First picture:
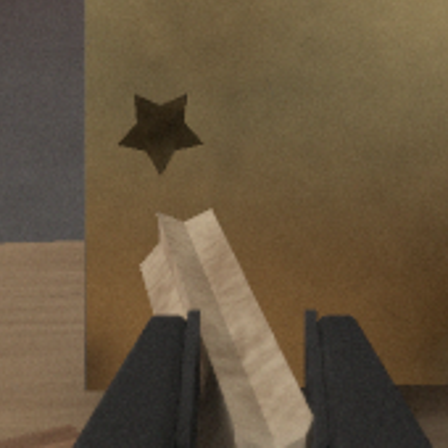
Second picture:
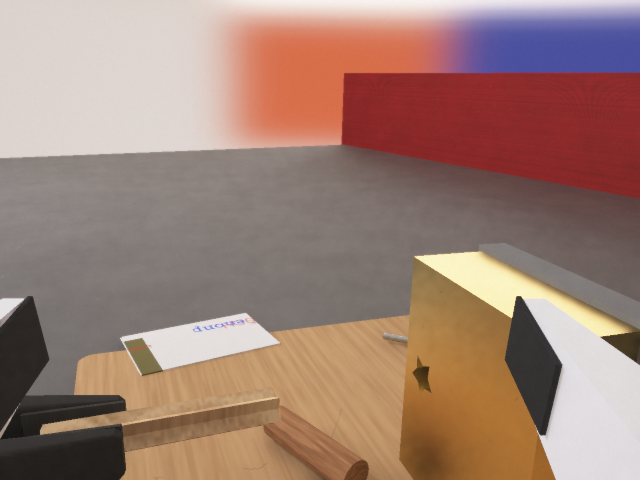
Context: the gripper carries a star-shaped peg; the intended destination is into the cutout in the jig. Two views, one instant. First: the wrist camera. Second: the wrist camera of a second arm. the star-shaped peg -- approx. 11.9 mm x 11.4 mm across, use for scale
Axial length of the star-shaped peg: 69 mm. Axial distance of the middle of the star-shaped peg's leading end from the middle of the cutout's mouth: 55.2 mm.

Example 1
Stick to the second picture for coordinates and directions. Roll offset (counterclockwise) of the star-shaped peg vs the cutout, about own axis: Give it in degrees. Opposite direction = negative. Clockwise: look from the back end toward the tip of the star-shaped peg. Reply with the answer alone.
0
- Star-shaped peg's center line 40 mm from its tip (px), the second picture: [150, 428]
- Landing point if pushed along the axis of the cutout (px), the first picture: [184, 132]
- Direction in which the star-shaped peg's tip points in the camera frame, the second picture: [0.91, -0.05, 0.42]
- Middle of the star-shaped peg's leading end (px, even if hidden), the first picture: [183, 246]

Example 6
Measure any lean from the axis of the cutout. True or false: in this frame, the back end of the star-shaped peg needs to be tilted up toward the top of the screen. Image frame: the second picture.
True

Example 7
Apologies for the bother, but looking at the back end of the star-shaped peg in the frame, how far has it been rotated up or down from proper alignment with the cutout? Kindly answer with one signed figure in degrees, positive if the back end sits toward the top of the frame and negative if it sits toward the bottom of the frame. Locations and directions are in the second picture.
-2°
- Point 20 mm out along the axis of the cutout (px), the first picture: [158, 165]
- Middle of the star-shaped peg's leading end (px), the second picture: [276, 405]

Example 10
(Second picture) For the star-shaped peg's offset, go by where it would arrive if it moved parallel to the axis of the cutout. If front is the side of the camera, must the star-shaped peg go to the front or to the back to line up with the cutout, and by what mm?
To the back, 3.2 mm.
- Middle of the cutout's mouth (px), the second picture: [422, 376]
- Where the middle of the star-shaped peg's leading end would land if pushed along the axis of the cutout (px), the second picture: [427, 383]

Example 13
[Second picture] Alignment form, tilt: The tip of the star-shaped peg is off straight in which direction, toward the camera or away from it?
The tip is off straight by 7° away from the camera.
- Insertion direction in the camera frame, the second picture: [0.95, -0.06, 0.30]
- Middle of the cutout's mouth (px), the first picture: [160, 130]
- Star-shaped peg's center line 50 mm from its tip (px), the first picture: [241, 395]

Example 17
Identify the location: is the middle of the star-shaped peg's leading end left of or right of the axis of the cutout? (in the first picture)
Right

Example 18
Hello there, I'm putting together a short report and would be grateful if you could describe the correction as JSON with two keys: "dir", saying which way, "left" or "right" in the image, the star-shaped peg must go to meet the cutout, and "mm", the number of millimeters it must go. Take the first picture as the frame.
{"dir": "left", "mm": 4.1}

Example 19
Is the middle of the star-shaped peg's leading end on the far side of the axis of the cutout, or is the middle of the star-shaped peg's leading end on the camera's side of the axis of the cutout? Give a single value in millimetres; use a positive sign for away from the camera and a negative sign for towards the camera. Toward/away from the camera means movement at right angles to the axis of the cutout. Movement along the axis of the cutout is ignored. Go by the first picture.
+0.3
